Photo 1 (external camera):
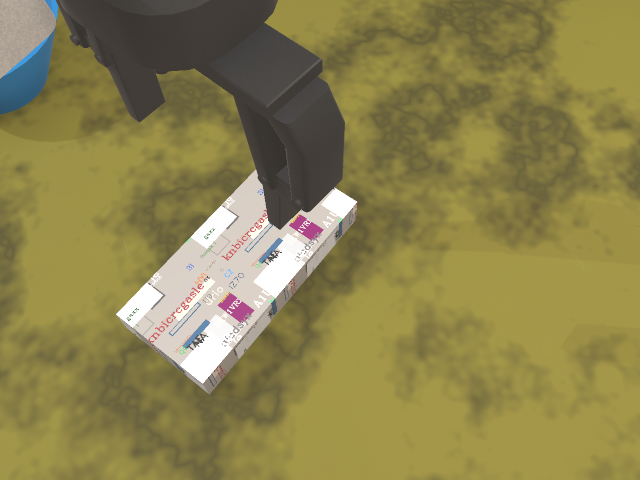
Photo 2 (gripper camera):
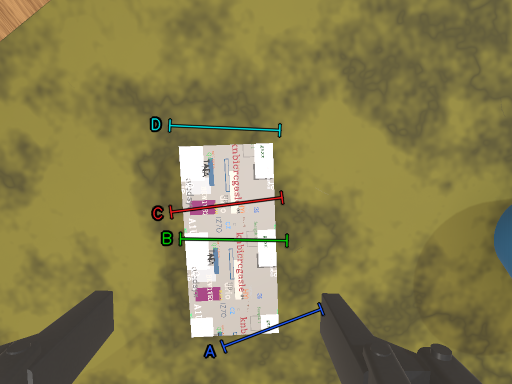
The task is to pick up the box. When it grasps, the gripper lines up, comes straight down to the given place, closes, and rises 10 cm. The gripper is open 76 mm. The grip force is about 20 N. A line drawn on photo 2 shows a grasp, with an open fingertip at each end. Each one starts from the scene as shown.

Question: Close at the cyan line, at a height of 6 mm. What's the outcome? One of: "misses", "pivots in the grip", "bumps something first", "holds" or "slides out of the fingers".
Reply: misses

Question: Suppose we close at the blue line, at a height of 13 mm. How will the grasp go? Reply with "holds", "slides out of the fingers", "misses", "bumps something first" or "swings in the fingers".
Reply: slides out of the fingers

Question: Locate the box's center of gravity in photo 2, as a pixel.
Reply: [231, 239]
